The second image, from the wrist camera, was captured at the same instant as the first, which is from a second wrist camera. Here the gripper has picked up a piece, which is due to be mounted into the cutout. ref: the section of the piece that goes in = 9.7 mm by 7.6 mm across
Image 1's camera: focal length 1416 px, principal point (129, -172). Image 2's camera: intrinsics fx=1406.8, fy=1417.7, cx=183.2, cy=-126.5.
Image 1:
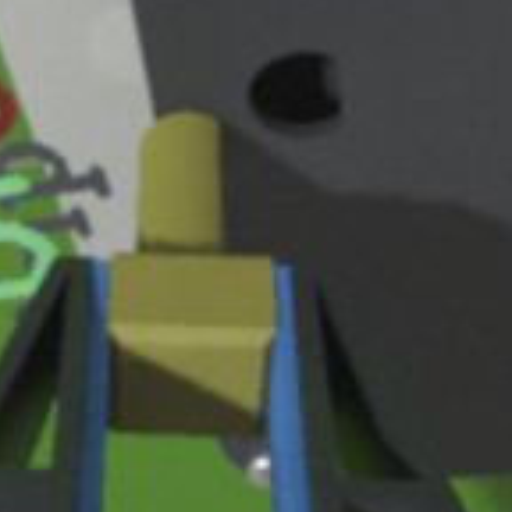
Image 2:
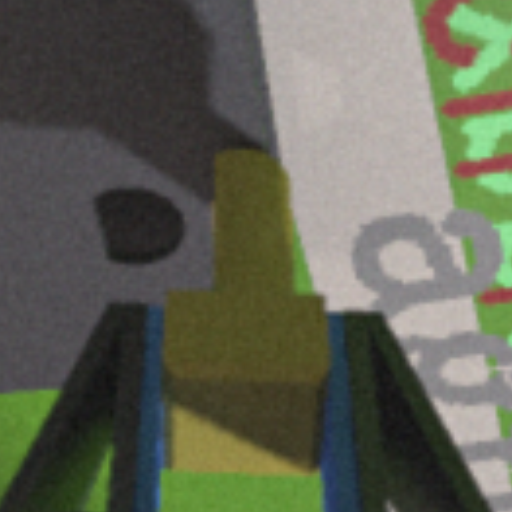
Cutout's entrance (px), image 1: (304, 95)
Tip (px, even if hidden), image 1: (188, 145)
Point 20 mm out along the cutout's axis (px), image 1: (322, 255)
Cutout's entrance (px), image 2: (132, 226)
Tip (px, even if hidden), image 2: (242, 181)
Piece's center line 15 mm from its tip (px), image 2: (242, 299)
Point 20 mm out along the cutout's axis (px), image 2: (118, 389)
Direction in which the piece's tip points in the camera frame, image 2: [0.03, -0.52, 0.86]
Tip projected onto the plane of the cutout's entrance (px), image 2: (242, 180)
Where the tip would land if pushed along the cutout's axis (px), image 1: (188, 143)

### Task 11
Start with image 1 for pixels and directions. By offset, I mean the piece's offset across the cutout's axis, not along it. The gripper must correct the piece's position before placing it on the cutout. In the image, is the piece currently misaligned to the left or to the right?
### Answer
To the left

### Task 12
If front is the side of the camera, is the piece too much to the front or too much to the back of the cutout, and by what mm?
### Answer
Too much to the back, 6 mm.

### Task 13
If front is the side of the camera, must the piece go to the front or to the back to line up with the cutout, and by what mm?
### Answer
To the front, 6 mm.

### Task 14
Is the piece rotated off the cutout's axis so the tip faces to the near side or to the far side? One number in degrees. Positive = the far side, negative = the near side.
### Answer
0

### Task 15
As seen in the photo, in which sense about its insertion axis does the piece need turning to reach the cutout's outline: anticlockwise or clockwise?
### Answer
anticlockwise

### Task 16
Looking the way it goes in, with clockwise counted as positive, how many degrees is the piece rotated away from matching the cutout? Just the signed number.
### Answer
+10

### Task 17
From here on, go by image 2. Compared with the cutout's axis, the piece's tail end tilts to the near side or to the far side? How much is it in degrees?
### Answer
0°

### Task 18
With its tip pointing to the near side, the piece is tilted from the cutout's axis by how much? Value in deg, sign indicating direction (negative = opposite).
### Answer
0
